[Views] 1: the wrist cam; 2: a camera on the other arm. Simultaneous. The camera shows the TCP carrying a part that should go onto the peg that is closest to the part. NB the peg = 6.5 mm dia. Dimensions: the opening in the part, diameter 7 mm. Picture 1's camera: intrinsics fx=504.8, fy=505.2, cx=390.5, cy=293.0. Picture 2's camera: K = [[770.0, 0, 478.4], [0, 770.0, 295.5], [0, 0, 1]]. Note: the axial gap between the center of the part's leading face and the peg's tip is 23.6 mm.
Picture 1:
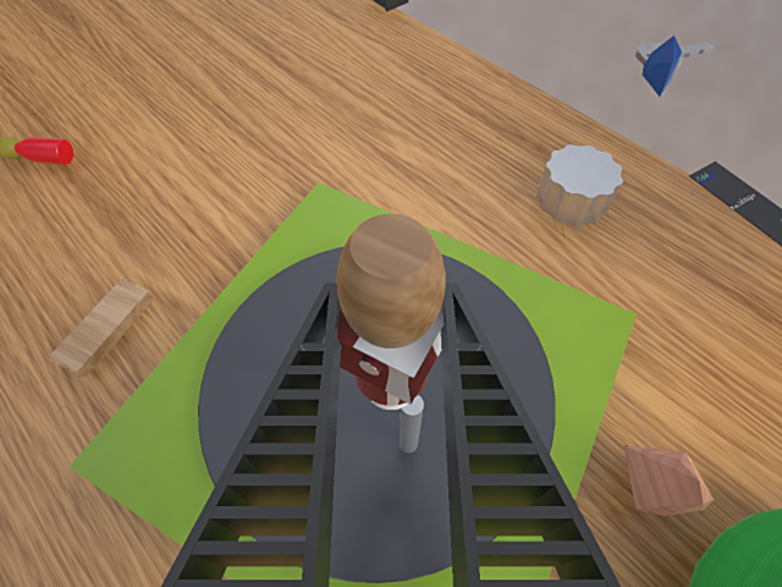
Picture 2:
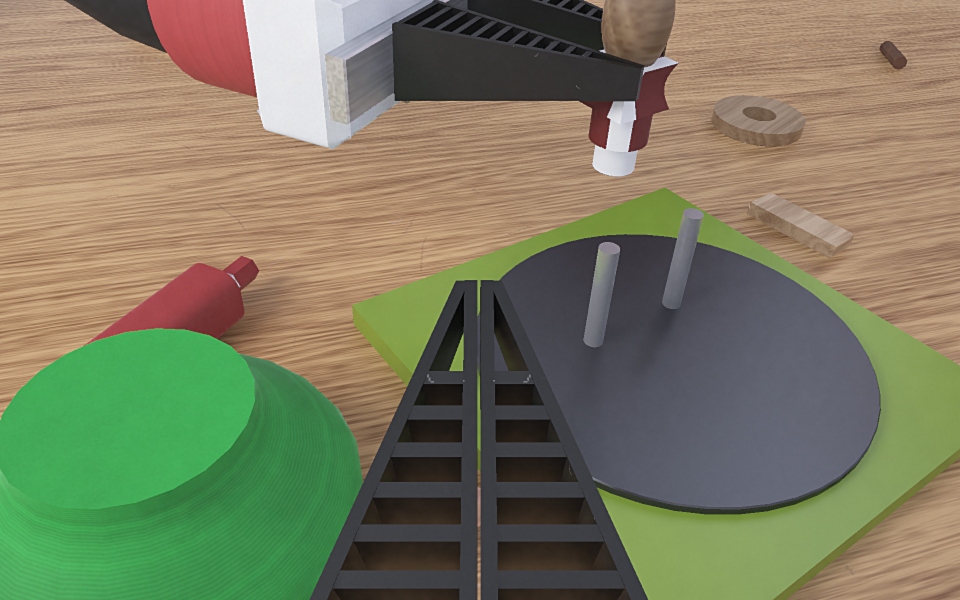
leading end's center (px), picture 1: (391, 386)
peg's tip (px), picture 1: (412, 404)
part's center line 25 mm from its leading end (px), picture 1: (391, 336)
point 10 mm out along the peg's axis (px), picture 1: (413, 390)
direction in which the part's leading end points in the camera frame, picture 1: [0.00, 0.55, 0.84]
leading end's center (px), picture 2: (613, 166)
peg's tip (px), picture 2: (609, 248)
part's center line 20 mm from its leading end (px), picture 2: (623, 101)
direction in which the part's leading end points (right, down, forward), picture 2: [-0.04, 0.78, 0.62]
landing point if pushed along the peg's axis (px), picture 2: (602, 234)
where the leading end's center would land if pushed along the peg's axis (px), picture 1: (391, 419)

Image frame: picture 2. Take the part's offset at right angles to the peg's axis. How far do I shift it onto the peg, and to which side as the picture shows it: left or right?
2.9 mm to the right

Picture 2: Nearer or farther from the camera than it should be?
farther

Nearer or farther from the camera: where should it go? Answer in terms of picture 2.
nearer

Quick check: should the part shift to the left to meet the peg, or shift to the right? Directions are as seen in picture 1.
It should shift to the right.
